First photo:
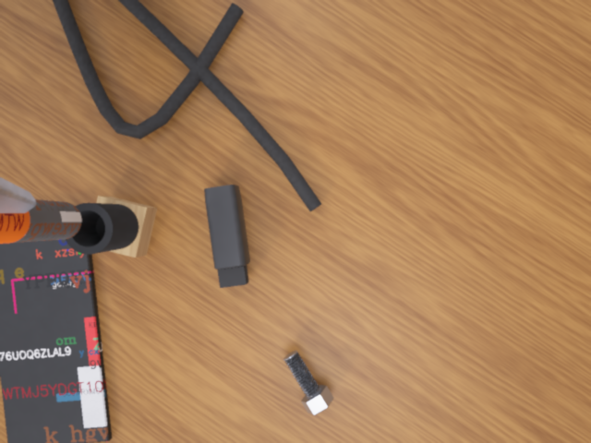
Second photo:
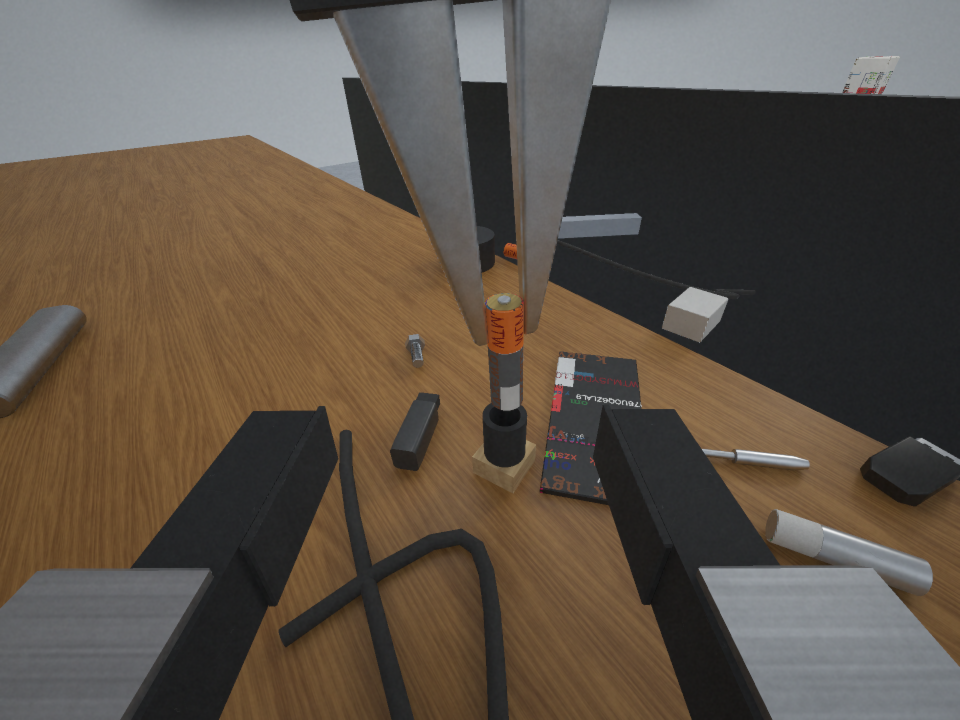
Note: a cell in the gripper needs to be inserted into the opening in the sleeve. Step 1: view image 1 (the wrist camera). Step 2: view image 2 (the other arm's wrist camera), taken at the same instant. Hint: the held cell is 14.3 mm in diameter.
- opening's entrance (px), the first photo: (87, 228)
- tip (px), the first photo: (63, 220)
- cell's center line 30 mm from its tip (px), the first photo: (10, 220)
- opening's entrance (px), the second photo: (504, 414)
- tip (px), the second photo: (506, 399)
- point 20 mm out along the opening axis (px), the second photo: (504, 382)
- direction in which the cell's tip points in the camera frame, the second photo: [0.06, 0.79, 0.62]
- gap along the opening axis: 13 mm
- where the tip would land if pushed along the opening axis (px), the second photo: (506, 420)
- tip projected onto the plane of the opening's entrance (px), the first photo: (82, 220)
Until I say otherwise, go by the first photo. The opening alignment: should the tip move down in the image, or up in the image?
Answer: down
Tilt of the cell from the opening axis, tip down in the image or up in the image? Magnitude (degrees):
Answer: down, 1°
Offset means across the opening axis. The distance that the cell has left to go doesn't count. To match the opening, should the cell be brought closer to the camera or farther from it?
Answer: Closer
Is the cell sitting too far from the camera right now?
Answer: Yes
